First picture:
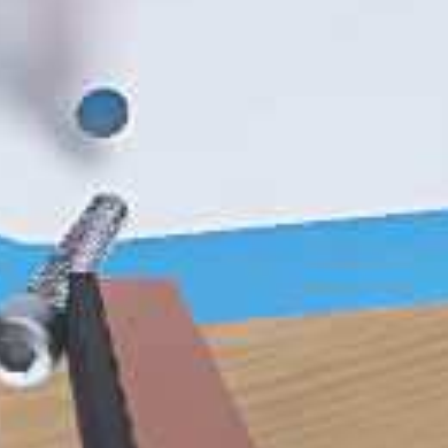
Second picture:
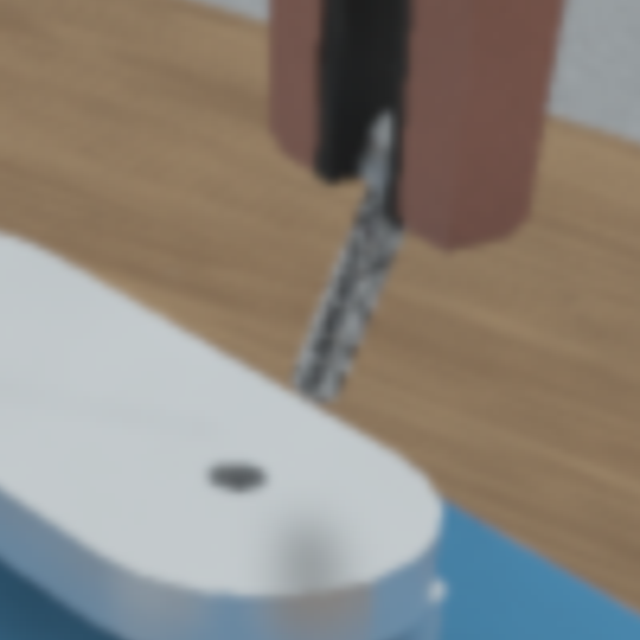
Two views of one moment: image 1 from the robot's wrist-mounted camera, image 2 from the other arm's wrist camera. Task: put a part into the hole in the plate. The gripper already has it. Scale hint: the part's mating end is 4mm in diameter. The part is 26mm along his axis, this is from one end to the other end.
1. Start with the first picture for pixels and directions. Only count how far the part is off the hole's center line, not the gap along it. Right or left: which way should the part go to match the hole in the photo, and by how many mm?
Right, 1.9 mm
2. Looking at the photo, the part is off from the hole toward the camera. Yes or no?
No
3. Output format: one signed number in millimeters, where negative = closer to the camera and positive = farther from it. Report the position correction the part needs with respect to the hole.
-6.6
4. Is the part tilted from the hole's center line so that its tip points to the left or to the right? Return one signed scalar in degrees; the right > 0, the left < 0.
21
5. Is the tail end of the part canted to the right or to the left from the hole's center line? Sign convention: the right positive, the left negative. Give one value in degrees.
-21
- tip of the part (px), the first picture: (108,211)
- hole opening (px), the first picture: (103,113)
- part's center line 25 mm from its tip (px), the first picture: (19,346)
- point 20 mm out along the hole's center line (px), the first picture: (131,206)
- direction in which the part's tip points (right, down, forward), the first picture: [0.37, -0.41, 0.83]
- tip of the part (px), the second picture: (315,385)
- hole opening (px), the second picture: (236,476)
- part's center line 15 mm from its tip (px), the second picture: (371,246)
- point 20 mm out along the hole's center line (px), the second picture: (252,238)
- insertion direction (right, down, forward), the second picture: [-0.04, 0.85, 0.52]
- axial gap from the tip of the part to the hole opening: 6.2 mm
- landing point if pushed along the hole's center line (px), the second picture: (309,457)
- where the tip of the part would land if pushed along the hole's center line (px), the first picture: (100,183)
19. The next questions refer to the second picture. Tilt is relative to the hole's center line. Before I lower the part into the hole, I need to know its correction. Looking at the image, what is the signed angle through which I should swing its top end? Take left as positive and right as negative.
13°
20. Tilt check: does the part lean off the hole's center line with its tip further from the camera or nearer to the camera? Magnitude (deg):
further, 18°
